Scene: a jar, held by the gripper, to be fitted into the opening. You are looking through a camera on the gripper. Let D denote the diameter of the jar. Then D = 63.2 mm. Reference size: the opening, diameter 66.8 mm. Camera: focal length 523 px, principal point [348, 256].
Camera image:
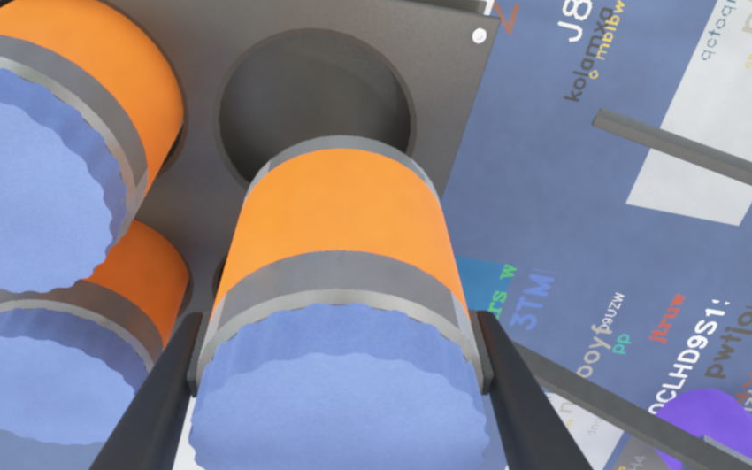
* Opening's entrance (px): [315, 134]
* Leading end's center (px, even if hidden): [342, 223]
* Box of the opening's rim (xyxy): [218, 34, 410, 213]
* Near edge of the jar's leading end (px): [346, 138]
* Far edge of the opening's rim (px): [314, 213]
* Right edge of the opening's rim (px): [410, 138]
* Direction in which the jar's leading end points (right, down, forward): [0.00, -0.62, 0.78]
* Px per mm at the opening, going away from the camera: 2.6
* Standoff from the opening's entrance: 30.5 mm
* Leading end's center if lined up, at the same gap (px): [311, 180]
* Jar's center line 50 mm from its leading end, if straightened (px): [342, 341]
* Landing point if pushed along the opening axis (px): [341, 174]
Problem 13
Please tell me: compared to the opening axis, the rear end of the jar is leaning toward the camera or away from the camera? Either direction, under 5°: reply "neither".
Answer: neither
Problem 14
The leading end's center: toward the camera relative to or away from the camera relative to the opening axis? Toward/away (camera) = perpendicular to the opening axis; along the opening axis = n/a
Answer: Away
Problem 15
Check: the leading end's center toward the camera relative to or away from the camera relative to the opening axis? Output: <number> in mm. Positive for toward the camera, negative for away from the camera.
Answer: -15.6
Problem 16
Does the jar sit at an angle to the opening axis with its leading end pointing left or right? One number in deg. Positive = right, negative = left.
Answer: 1
